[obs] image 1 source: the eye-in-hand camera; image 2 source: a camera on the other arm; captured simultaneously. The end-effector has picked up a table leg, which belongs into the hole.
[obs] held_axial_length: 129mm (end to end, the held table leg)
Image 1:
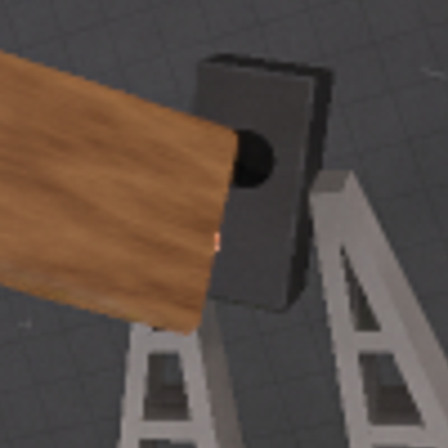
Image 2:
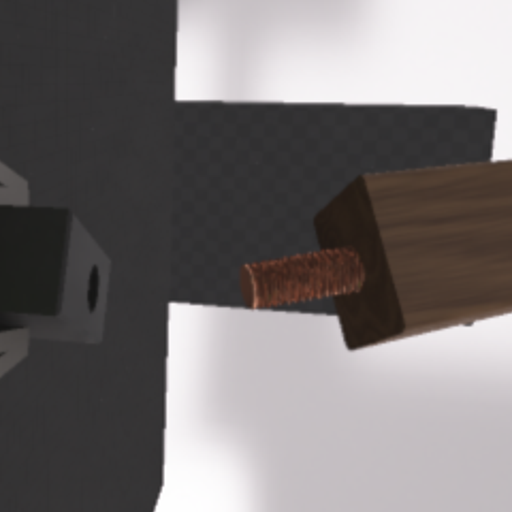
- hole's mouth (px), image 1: [243, 159]
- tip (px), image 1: [193, 235]
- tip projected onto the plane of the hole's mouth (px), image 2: [85, 276]
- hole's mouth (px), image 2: [93, 288]
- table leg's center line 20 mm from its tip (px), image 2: [361, 267]
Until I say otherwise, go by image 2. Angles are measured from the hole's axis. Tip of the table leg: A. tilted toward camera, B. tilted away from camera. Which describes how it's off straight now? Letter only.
A
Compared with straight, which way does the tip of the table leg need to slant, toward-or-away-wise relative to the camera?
Away from the camera
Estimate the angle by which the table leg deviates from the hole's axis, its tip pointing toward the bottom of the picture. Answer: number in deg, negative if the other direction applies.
14
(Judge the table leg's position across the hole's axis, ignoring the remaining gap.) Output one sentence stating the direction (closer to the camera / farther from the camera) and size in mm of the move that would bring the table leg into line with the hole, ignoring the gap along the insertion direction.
Move it 7.3 mm farther from the camera.
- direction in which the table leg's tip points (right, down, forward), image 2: [-0.98, 0.16, -0.10]
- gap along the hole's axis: 27.4 mm
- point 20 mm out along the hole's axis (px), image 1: [217, 174]
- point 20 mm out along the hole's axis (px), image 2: [203, 296]
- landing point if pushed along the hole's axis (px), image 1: [231, 208]
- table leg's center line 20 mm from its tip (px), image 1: [120, 211]
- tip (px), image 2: [246, 287]
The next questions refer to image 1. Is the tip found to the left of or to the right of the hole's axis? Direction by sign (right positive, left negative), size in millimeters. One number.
-1.7
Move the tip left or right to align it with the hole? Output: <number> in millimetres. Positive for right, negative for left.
1.7
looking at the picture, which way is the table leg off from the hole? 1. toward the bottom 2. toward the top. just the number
1
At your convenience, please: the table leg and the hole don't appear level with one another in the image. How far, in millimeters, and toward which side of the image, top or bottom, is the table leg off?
Toward the bottom, 7.4 mm
